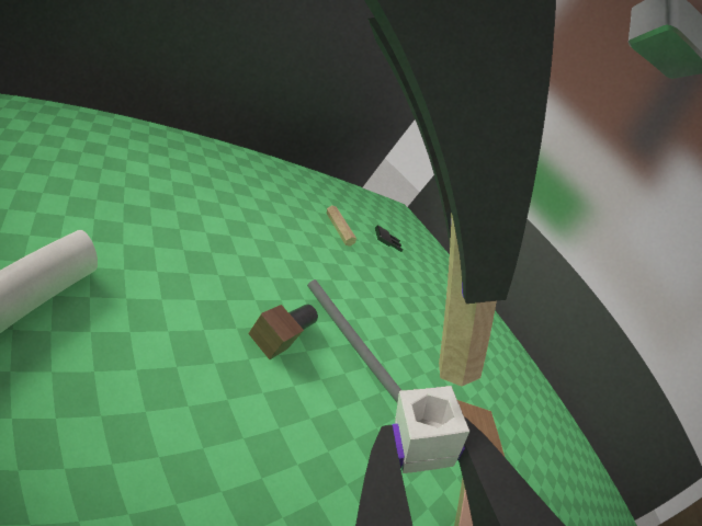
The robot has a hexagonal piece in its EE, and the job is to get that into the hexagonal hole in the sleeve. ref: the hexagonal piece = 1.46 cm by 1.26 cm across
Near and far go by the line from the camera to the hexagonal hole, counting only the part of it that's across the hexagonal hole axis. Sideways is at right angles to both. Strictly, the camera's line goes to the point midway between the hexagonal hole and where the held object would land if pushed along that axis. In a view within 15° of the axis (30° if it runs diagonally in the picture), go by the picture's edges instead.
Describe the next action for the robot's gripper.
Tilt the hexagonal piece's rear end 3° right, pivoting on its tip. Roll it 13° counterclockwise, as seen from its rear end. Shift the hexagonal piece 0.51 cm left and 0.31 cm to the near side. Then slide it straight in.
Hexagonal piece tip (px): (459, 370)
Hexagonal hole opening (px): (433, 410)
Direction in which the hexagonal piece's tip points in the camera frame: [0.05, 0.93, 0.37]
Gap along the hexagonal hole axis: 1.74 cm
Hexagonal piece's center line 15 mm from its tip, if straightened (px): (468, 331)
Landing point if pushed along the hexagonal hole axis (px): (449, 406)
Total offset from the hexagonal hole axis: 0.60 cm
